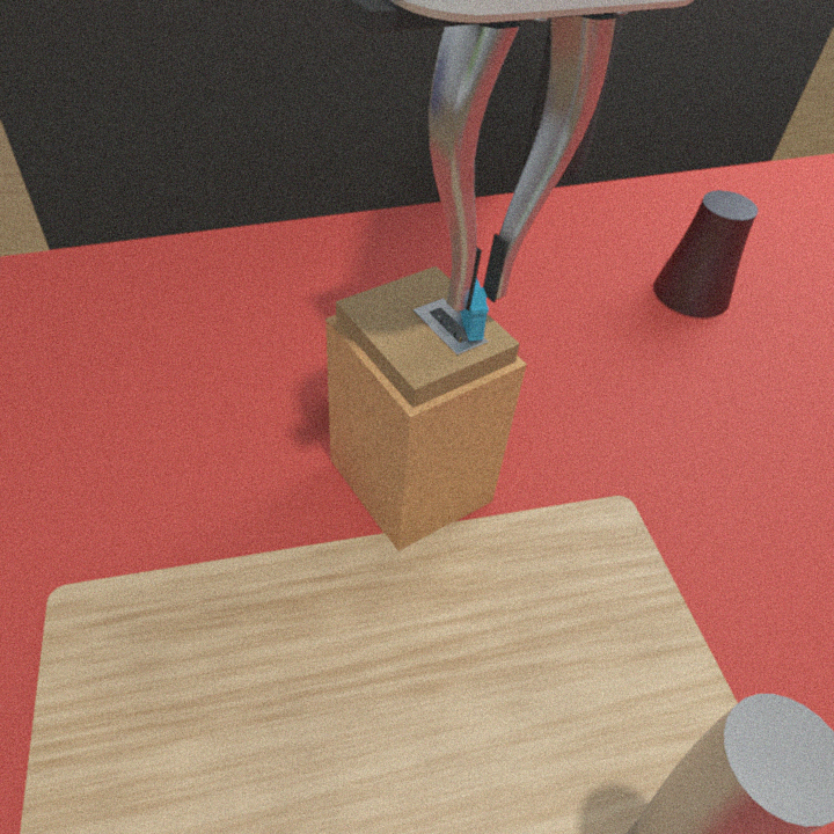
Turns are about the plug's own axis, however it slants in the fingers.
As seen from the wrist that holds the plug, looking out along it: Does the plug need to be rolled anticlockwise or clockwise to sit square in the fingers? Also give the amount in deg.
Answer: anticlockwise, 26°
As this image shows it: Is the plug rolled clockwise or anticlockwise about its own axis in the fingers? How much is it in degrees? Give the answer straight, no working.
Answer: clockwise, 26°
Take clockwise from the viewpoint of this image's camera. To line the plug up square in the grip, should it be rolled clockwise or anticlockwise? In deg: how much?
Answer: anticlockwise, 26°
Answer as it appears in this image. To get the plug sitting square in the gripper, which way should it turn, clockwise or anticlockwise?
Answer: anticlockwise
